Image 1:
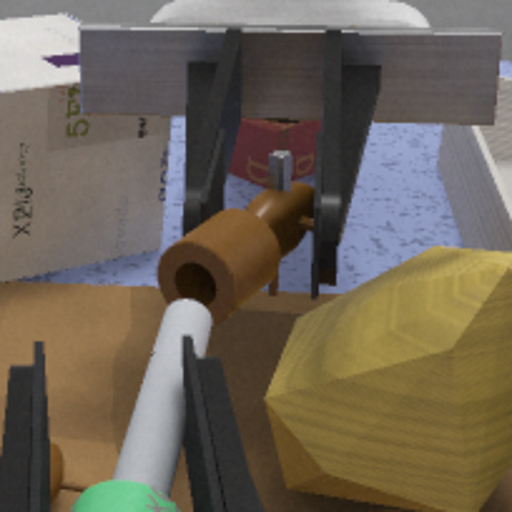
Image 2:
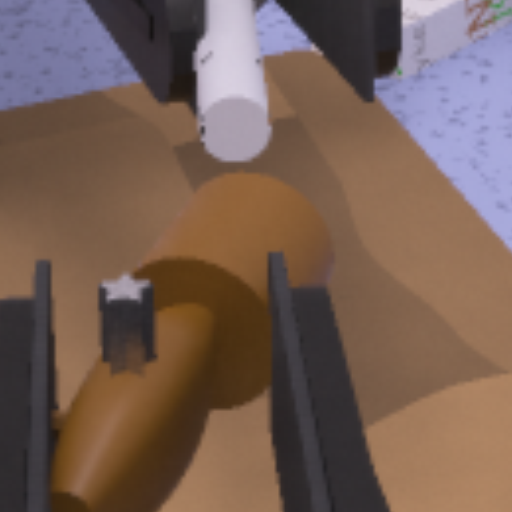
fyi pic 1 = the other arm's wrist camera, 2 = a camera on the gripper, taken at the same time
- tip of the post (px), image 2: (235, 129)
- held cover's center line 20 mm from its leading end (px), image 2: (180, 359)
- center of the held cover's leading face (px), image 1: (195, 284)
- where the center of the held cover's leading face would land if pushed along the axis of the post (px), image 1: (179, 340)
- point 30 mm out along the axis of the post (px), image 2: (248, 273)
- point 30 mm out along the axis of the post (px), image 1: (212, 231)
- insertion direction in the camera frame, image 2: [0.02, -0.32, 0.95]
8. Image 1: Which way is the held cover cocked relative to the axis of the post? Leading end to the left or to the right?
left
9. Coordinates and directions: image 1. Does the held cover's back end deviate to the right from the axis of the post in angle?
yes
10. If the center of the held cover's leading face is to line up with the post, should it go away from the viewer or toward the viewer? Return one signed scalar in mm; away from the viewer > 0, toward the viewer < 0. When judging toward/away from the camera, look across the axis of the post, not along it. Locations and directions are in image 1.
-4
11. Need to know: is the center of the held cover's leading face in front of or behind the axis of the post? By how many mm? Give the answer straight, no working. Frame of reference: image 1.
4 mm behind
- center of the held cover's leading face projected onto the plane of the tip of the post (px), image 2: (248, 162)
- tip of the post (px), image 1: (187, 320)
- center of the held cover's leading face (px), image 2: (257, 243)
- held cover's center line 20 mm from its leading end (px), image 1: (251, 241)
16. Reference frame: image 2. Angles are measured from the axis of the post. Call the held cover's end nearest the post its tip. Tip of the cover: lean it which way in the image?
Left
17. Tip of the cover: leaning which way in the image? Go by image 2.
Right
